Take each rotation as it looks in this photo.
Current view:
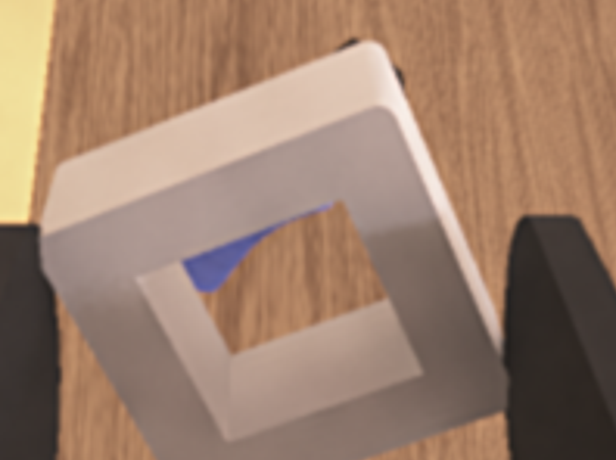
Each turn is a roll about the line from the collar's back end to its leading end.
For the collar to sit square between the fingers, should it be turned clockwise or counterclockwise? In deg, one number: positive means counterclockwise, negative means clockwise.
-23
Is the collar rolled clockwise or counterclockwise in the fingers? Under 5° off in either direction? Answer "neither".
Counterclockwise
